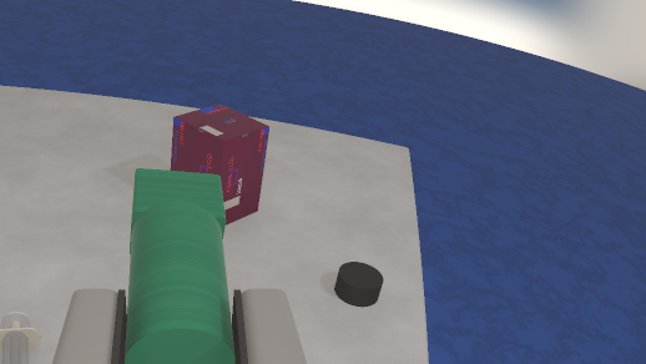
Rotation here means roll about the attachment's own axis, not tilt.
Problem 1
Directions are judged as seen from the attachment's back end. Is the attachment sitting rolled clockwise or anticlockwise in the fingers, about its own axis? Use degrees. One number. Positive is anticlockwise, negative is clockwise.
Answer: -6

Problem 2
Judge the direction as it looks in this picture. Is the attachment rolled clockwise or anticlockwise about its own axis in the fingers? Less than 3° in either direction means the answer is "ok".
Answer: clockwise

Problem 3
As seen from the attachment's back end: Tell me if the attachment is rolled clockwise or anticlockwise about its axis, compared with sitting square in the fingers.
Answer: clockwise
